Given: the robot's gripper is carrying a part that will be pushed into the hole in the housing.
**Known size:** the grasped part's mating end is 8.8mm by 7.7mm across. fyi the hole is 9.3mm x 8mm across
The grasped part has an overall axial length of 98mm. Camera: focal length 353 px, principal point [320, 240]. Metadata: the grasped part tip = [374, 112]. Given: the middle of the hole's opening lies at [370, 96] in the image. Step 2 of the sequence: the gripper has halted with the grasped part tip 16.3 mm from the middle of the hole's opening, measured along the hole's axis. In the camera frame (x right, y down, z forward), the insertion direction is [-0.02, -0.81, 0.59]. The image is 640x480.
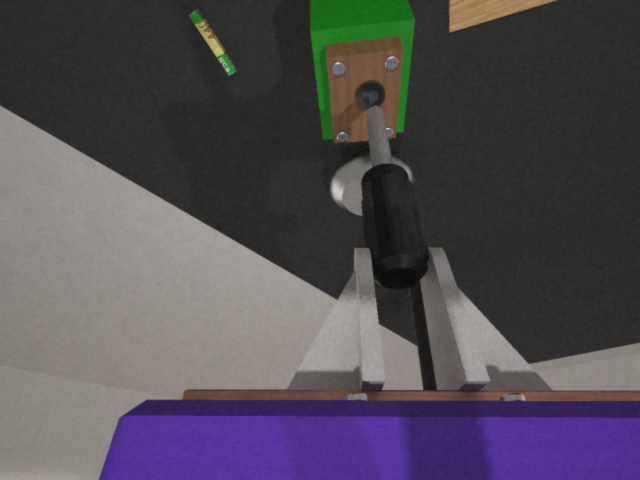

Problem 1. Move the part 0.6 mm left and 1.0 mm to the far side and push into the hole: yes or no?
No. Swing the part's back end 2° to the far side, pivoting on its tip. Roll it 10° counterclockwise, as seen from its back end. Then make that move, and push it straight in.
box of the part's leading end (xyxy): [367, 106, 381, 119]
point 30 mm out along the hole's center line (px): [376, 131]
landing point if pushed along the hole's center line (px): [371, 94]
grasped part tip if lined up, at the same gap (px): [373, 114]
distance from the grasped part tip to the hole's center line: 1.1 mm
